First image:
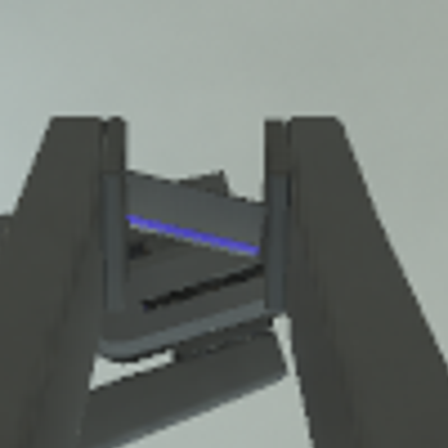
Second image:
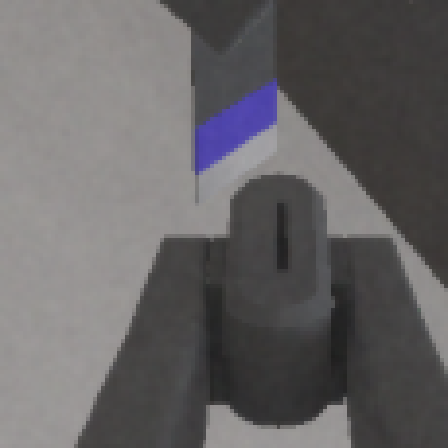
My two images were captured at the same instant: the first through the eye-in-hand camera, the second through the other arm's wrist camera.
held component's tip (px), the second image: (236, 176)
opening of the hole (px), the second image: (281, 233)
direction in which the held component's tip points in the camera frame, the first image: [-0.01, 0.18, 0.98]
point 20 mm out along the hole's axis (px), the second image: (281, 86)
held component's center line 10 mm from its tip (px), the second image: (235, 102)
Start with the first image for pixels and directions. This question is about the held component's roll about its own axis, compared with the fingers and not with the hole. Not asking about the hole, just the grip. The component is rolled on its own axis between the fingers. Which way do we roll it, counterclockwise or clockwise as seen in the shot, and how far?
Counterclockwise, 14°
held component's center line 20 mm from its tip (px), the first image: (193, 216)
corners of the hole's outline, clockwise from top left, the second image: (275, 200), (287, 200), (288, 270), (275, 270)
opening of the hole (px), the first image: (207, 286)
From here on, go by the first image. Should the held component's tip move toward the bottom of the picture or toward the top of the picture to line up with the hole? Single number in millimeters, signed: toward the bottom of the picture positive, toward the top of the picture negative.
5.2
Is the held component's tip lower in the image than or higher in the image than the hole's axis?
higher
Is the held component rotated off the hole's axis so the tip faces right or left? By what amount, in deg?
0°
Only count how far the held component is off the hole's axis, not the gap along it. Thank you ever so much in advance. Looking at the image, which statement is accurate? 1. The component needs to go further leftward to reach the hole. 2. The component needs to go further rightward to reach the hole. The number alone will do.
2
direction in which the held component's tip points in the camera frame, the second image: [0.00, 0.84, 0.54]
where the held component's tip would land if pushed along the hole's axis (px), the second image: (237, 234)
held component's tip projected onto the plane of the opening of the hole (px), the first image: (193, 249)
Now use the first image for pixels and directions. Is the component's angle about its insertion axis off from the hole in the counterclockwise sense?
No.
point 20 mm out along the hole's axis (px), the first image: (208, 266)
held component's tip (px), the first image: (193, 240)
